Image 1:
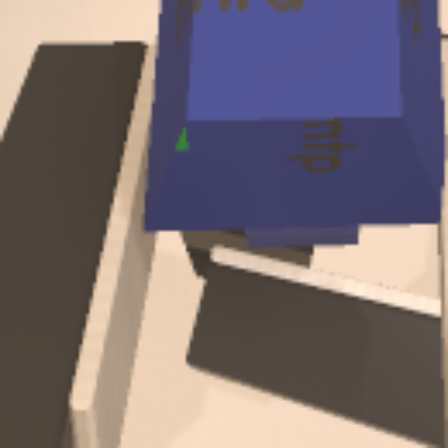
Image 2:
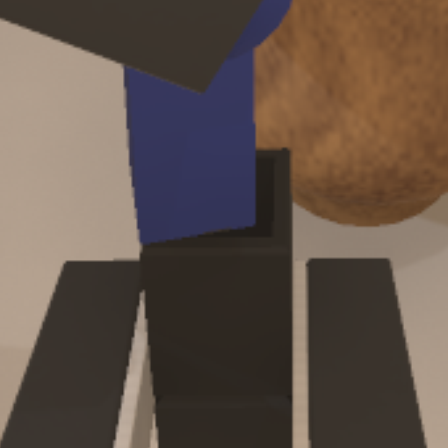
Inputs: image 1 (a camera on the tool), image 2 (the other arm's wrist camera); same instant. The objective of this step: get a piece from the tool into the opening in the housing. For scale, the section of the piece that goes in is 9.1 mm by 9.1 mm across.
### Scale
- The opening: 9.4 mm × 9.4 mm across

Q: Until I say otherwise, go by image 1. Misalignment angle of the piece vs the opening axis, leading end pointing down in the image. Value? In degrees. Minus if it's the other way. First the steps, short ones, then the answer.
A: Leading end at [304, 186]
30 mm back along its center line: [300, 101]
If it were straight, that would be at [313, 113]
The difference has a component of 11.7 px up in the image
At about 16.04 px/mm, that's 11.7 / 16.04 = 0.7 mm
Its tail end leans asin(0.7 / 30) = 1° that way, so its leading end points down in the image
Answer: 1
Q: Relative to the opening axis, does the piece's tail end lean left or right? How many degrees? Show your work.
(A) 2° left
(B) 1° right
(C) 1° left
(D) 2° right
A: Leading end at [304, 186]
30 mm back along its center line: [300, 101]
If it were straight, that would be at [313, 113]
The difference has a component of 13.3 px left
At about 14.51 px/mm, that's 13.3 / 14.51 = 0.9 mm
Its tail end leans asin(0.9 / 30) = 2° that way, so its leading end points right
Answer: A
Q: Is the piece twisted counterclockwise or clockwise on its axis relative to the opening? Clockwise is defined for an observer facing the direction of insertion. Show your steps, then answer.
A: Across its leading end, its midline runs from [254, 187] to [354, 184]
Matched to the opening, that would run from [255, 174] to [353, 197]
So it's rolled about 13° counterclockwise
Answer: Counterclockwise
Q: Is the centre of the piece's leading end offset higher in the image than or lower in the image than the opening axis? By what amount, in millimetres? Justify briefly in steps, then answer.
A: Leading end at [304, 186], opening at [261, 158]
Gap along the axis ≈ 4.1 mm
Pushed straight in, it lands at [303, 193]
Its miss has a component of 35.3 px down in the image
Scale that way ≈ 12.76 px/mm
Offset = 35.3 / 12.76 = 2.8 mm
Answer: 2.8 mm lower
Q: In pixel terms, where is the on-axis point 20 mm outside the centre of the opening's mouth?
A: [260, 111]
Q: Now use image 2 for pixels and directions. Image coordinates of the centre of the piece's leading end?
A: [190, 196]
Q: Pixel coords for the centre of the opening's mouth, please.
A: [219, 195]
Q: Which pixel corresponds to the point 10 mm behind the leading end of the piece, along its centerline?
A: [186, 94]
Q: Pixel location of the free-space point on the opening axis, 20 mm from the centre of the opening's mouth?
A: [209, 0]
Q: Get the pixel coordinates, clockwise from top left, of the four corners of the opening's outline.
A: [171, 157], [274, 156], [273, 236], [159, 237]
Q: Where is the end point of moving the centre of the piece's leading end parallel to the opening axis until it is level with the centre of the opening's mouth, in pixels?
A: [193, 234]
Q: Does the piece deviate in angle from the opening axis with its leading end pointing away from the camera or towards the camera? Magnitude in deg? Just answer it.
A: 2° towards
